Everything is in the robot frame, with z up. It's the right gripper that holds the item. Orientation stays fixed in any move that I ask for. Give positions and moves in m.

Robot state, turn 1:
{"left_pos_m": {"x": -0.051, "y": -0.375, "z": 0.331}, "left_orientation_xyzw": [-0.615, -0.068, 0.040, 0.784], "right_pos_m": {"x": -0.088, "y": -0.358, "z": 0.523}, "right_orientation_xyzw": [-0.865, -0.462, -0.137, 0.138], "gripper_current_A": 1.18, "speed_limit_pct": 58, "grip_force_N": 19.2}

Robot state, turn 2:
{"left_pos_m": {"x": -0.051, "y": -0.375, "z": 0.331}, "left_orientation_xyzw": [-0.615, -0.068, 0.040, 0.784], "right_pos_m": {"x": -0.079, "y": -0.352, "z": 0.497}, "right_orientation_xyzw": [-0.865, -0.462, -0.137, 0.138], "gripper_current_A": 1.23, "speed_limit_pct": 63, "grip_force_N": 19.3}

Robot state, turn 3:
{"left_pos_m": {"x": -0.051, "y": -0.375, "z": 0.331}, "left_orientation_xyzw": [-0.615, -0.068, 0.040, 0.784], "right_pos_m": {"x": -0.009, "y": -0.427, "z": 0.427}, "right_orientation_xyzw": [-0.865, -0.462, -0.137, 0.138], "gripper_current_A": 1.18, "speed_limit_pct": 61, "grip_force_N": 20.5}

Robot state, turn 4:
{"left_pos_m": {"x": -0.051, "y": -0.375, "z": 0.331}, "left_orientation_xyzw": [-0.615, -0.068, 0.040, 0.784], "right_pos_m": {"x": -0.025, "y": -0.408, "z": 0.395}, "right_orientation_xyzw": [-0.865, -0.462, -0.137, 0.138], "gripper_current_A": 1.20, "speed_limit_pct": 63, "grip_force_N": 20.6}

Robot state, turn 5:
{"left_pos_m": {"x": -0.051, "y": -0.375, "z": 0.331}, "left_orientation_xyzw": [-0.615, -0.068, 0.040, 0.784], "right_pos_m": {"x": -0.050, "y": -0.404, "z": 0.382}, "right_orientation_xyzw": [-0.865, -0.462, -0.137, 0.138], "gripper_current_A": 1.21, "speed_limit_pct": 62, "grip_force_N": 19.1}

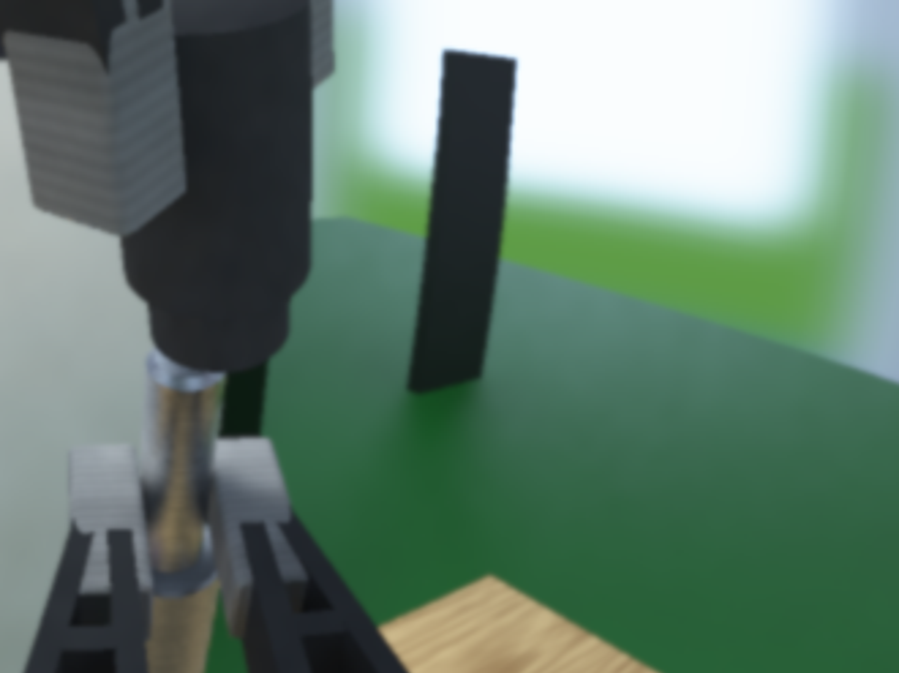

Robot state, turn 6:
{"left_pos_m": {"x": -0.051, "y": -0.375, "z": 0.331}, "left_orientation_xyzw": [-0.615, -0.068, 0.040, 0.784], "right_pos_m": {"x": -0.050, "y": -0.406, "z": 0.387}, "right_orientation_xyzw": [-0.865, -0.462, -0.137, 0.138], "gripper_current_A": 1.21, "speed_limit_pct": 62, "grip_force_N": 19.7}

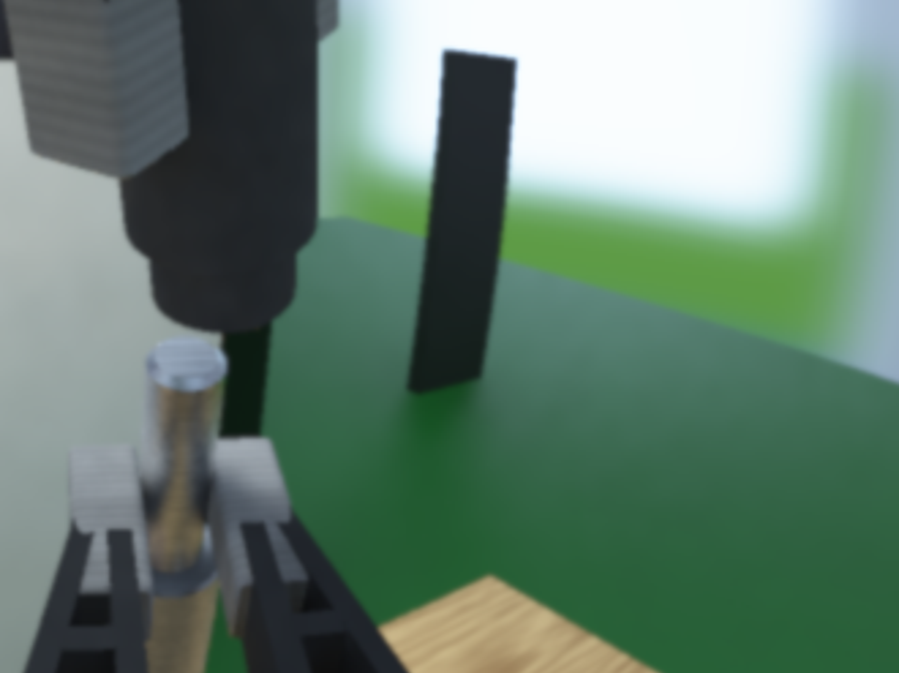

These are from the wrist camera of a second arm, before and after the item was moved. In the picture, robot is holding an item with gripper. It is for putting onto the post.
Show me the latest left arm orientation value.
[-0.615, -0.068, 0.040, 0.784]

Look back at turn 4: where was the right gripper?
{"x": -0.025, "y": -0.408, "z": 0.395}

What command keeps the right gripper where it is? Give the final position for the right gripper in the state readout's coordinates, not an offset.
{"x": -0.050, "y": -0.406, "z": 0.387}
